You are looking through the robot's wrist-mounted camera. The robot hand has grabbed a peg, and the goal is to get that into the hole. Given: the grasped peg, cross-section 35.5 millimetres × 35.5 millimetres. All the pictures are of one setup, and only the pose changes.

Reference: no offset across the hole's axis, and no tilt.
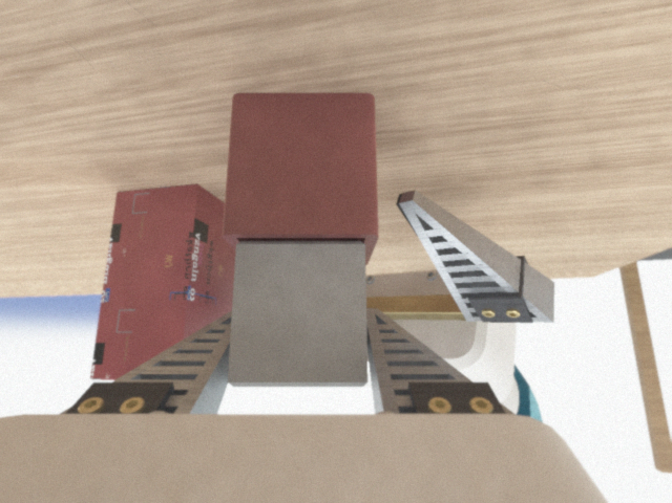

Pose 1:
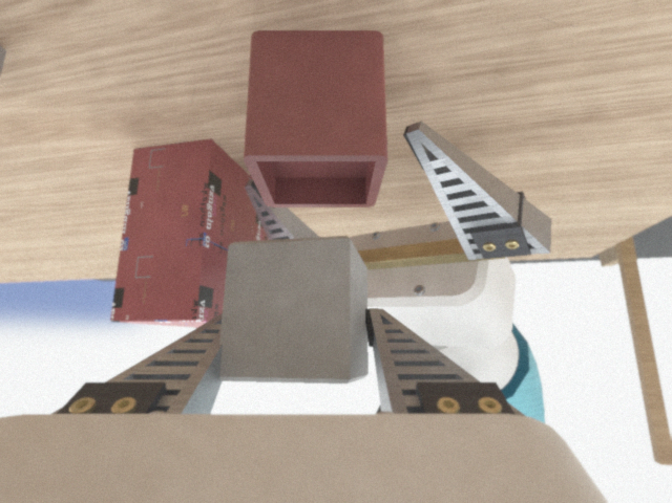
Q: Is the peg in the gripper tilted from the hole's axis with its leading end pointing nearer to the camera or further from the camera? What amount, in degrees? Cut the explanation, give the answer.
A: further, 2°
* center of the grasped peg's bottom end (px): x=305, y=254
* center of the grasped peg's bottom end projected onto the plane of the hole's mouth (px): x=306, y=183
